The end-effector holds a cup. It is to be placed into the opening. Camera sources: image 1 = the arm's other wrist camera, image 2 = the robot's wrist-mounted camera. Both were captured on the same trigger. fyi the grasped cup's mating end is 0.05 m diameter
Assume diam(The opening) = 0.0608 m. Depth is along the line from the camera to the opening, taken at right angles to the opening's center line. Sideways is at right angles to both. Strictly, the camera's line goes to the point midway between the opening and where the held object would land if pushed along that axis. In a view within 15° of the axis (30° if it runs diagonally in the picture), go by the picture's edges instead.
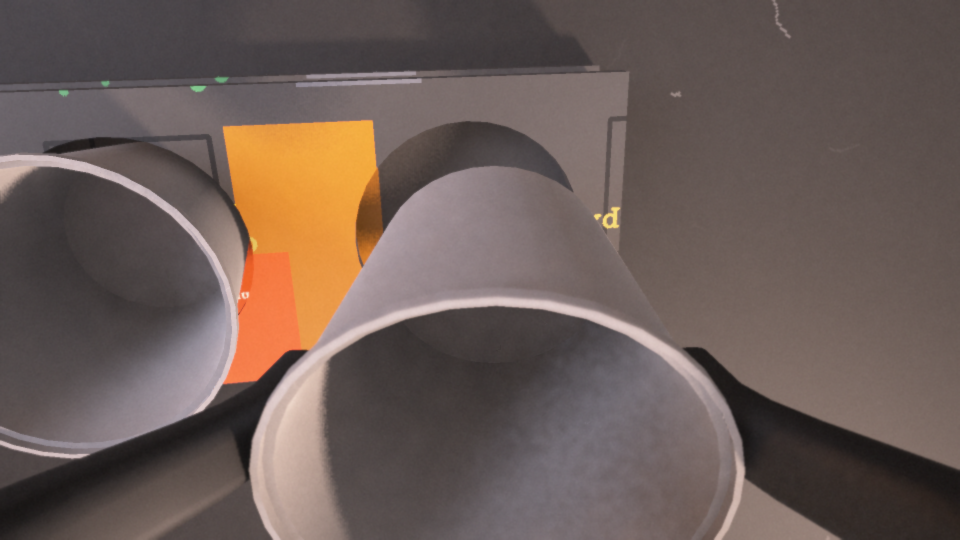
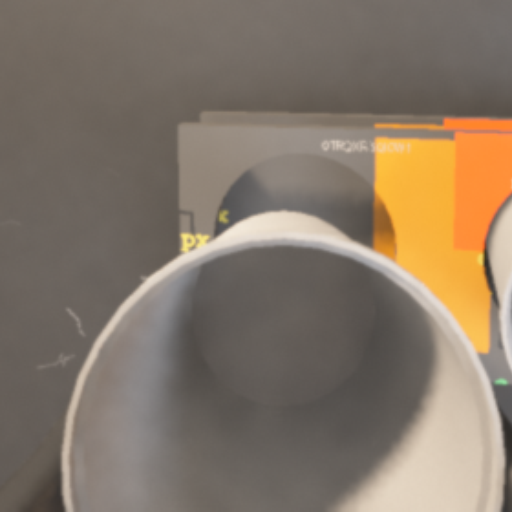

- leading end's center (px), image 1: (493, 273)
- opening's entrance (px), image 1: (469, 234)
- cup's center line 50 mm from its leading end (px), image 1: (495, 447)
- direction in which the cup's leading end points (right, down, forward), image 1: [0.01, -0.50, 0.87]
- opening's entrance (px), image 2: (302, 243)
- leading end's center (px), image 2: (283, 308)
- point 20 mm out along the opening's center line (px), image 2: (293, 272)
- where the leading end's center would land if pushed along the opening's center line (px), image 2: (300, 251)
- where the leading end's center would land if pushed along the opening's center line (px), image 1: (472, 225)

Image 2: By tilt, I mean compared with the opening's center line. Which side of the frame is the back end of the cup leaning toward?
Right

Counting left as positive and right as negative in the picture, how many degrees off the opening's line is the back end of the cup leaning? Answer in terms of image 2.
-6.3°

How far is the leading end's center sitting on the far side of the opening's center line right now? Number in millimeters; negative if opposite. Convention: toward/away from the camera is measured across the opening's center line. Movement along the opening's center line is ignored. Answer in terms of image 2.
2.7

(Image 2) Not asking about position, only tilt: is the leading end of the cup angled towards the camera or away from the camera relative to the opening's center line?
away

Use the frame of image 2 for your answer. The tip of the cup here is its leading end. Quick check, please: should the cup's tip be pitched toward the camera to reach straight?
Yes

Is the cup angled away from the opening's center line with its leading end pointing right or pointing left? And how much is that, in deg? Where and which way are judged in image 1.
right, 12.1 degrees

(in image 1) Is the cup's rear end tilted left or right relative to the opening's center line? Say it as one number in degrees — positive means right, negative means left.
-12.1
